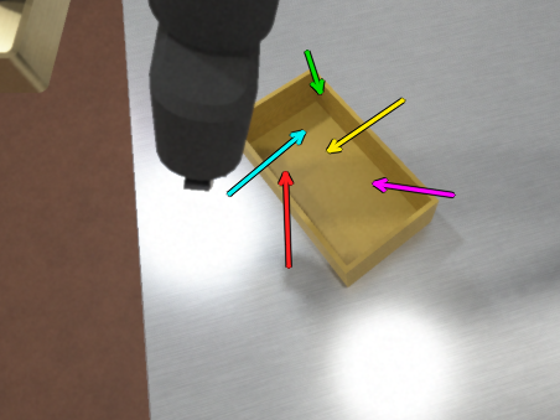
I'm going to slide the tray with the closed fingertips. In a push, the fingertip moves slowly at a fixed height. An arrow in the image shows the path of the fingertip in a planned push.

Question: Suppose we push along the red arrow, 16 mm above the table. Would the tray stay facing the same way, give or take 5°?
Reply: No
